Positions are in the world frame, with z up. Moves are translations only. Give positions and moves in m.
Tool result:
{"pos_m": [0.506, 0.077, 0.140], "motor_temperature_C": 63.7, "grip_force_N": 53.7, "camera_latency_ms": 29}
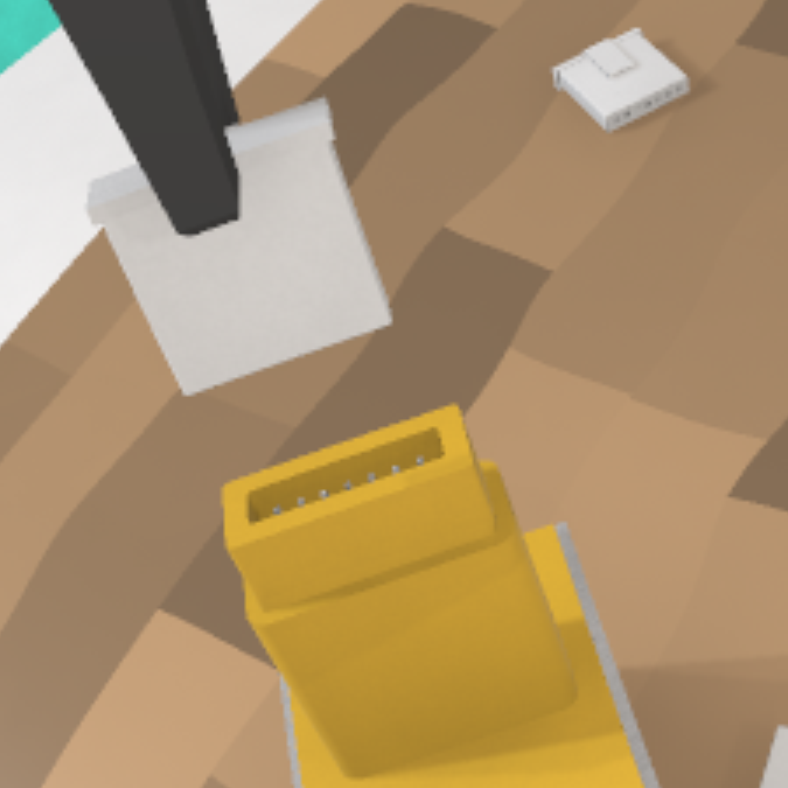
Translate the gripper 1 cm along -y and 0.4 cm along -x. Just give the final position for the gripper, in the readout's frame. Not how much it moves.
[0.502, 0.067, 0.140]
